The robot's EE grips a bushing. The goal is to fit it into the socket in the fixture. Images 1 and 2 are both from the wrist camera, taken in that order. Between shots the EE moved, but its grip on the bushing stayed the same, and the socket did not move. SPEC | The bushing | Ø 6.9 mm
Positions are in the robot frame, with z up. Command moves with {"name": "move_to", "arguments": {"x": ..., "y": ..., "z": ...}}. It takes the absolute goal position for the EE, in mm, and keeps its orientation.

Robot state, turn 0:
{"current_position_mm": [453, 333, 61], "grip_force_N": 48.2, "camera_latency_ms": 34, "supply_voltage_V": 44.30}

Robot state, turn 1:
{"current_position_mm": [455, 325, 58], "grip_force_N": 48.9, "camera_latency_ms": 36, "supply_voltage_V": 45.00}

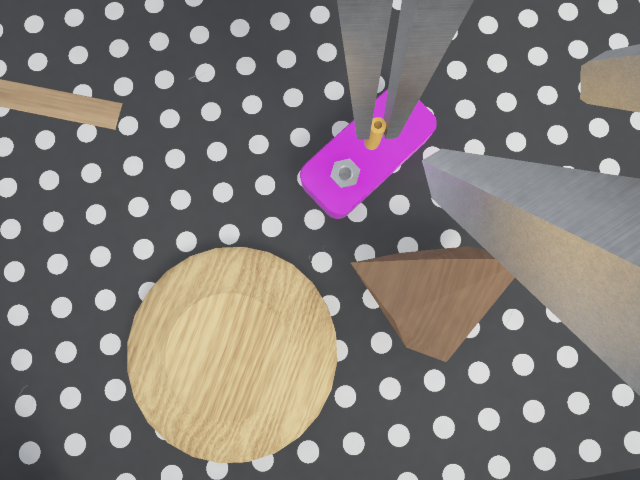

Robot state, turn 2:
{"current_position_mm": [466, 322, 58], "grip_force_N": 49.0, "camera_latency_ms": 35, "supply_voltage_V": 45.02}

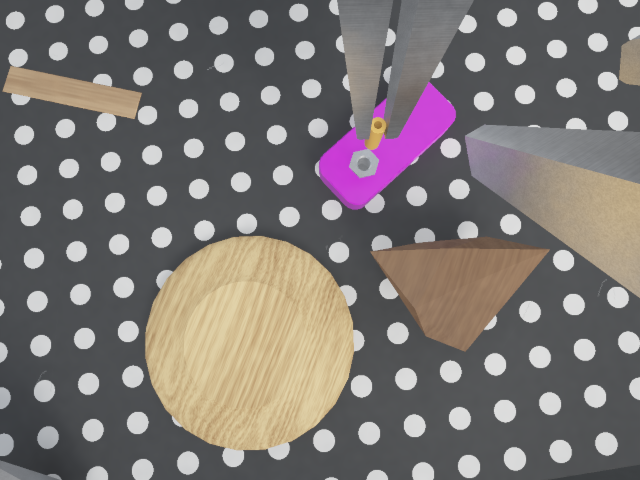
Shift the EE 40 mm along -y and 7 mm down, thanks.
{"name": "move_to", "arguments": {"x": 466, "y": 282, "z": 51}}
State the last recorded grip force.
49.0 N
